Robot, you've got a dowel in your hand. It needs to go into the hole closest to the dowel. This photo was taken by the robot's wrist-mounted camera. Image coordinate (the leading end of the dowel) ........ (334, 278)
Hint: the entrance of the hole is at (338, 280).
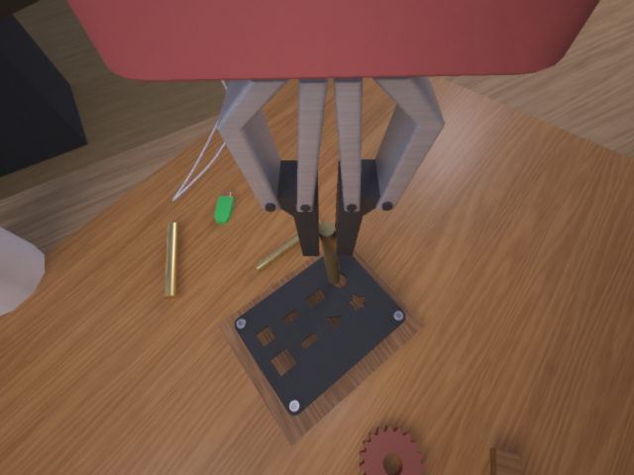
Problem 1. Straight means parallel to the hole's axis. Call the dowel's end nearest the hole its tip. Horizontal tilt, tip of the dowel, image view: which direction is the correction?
Left
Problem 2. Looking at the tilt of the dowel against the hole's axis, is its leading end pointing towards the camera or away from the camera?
towards
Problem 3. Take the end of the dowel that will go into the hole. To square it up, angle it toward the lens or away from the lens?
Away from the lens
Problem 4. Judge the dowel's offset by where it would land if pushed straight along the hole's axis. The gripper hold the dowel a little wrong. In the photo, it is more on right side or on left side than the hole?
Left side
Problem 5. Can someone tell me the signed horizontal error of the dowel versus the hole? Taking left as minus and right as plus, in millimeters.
-3.7 mm
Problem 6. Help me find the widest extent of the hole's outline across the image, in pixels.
15 px
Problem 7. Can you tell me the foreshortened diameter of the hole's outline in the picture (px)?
14 px
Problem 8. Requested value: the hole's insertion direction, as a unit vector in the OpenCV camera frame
[0.02, 0.47, 0.88]
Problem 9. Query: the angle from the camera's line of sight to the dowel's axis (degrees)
24°
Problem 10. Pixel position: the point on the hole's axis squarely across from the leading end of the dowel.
(339, 278)
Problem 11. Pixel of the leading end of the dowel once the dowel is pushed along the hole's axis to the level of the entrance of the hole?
(334, 280)
